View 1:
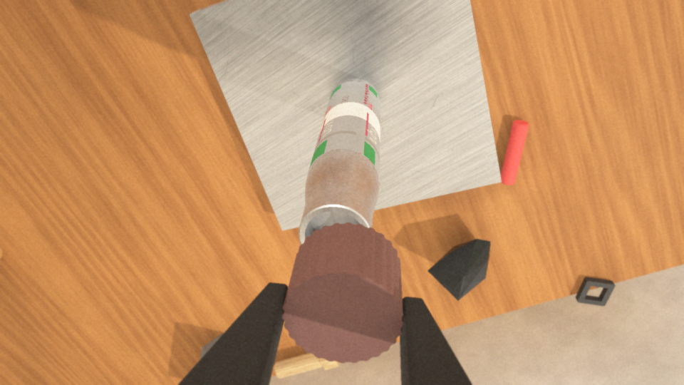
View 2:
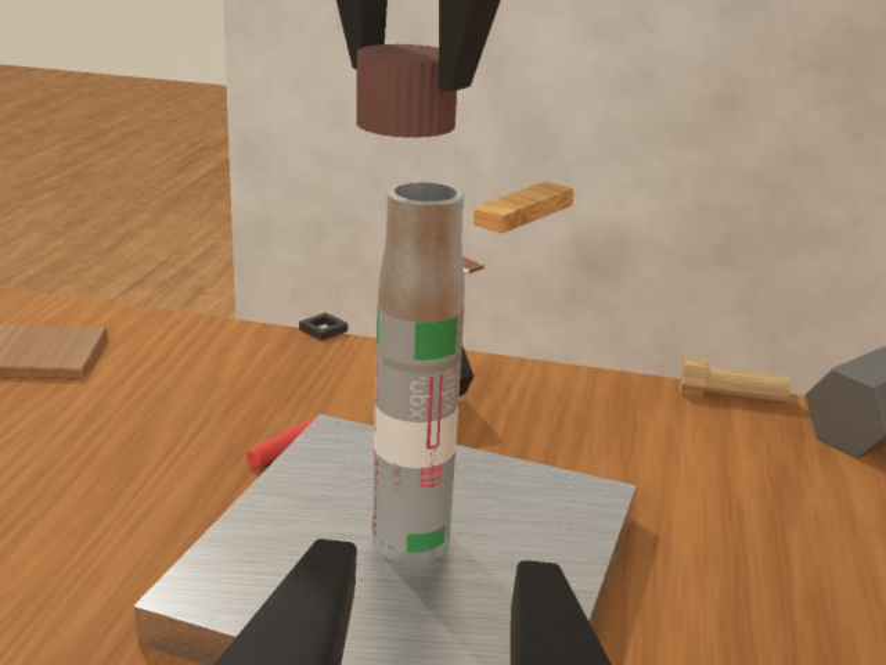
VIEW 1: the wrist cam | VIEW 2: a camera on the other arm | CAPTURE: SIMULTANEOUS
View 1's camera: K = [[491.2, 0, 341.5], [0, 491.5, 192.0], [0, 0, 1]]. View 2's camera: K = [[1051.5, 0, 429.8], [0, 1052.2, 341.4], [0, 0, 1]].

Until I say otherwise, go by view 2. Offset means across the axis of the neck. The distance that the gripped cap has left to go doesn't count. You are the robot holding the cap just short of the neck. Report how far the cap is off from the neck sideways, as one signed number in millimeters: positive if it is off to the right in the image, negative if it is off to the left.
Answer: -5.8 mm
